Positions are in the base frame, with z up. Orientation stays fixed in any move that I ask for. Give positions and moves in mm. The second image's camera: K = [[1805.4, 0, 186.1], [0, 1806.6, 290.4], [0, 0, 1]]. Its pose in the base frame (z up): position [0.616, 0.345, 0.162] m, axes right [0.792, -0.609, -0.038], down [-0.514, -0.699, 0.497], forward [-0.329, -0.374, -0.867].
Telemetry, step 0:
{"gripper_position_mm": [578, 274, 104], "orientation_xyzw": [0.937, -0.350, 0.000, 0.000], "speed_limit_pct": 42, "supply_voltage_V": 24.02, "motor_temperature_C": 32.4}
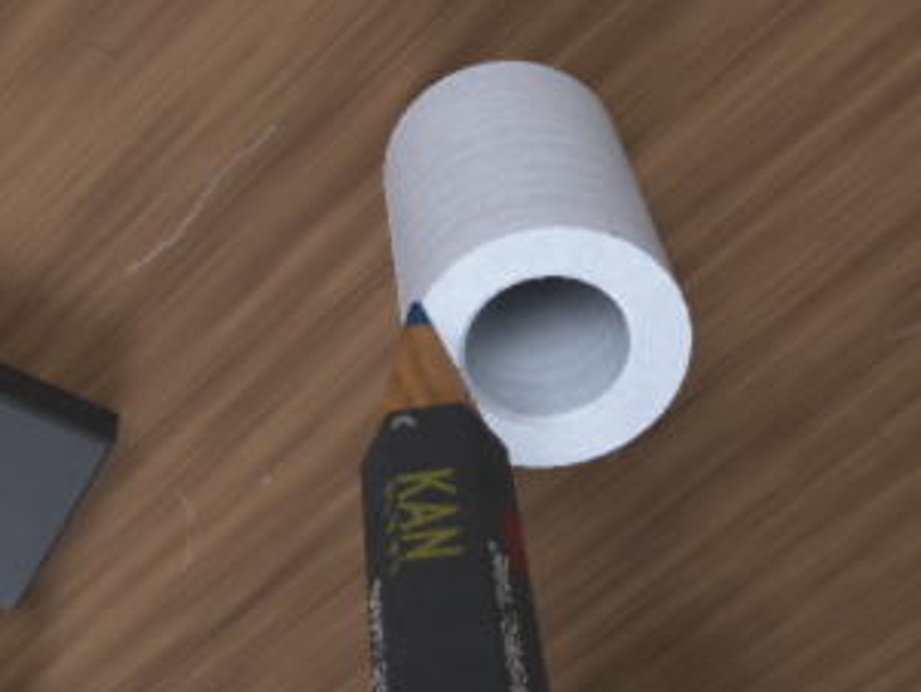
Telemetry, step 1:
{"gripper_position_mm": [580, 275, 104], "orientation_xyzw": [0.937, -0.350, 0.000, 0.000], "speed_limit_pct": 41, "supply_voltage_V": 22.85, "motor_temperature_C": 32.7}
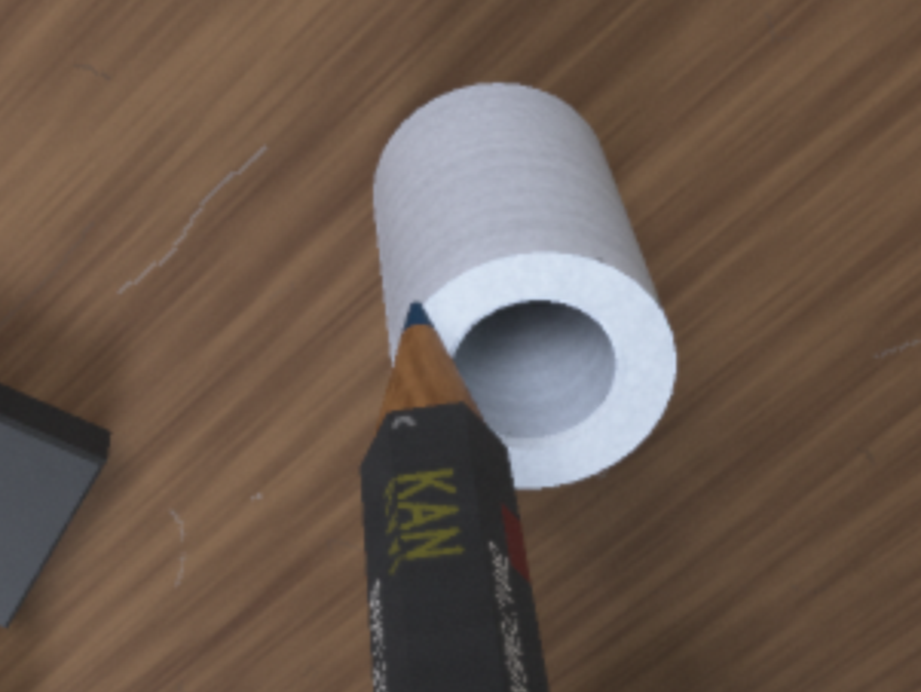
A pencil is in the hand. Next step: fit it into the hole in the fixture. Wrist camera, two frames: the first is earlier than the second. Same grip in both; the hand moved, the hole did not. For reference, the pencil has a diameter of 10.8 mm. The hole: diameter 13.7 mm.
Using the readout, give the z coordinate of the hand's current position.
104 mm
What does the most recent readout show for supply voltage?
22.85 V
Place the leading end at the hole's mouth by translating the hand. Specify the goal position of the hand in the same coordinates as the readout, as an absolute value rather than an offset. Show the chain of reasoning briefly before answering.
Now at [580, 275, 104]
Move by [4, -11, 0]
x: 580 + 4 = 584
y: 275 - 11 = 264
z: 104 + 0 = 104
So: [584, 264, 104]
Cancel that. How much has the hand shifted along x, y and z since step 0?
[2, 1, 0]
